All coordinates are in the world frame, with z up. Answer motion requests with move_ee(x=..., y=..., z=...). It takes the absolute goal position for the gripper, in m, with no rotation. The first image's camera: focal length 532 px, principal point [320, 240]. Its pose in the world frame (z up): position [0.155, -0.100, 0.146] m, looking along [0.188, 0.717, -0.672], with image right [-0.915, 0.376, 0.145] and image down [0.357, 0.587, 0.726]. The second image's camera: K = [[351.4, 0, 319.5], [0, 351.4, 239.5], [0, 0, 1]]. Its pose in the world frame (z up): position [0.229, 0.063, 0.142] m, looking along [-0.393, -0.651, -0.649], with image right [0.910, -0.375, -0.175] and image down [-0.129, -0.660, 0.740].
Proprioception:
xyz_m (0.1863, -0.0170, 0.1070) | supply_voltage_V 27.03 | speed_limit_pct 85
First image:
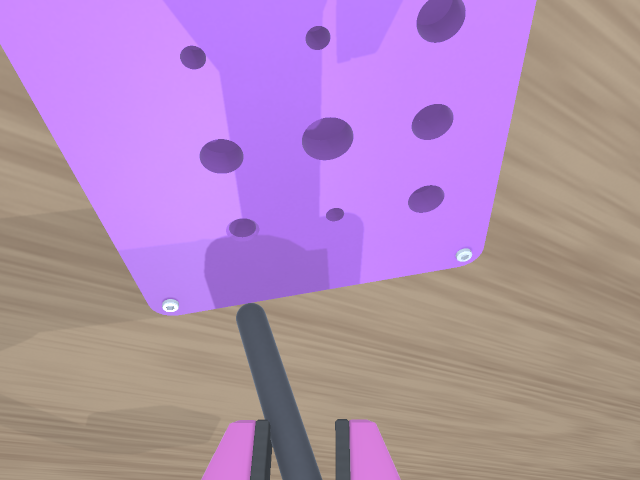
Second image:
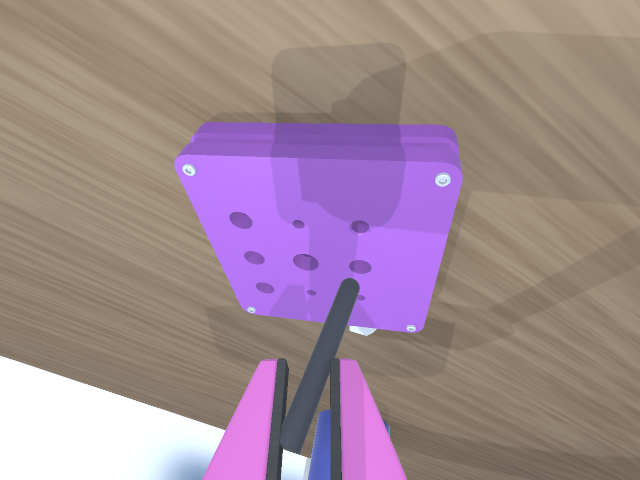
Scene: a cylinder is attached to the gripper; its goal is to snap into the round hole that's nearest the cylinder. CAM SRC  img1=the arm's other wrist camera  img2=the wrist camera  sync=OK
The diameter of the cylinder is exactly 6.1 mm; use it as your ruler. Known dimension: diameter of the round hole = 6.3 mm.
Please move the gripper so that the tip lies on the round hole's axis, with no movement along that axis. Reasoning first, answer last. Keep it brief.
Now at (0.1863, -0.0170, 0.1070)
Move by (-0.0001, 0.0000, 0.0000)
x: 0.1863 - 0.0001 = 0.1862
y: -0.0170 + 0.0000 = -0.0170
z: 0.1070 + 0.0000 = 0.1070
Answer: move_ee(x=0.1862, y=-0.0170, z=0.1070)
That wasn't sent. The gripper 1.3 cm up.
move_ee(x=0.1863, y=-0.0170, z=0.1200)
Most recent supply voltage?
27.03 V
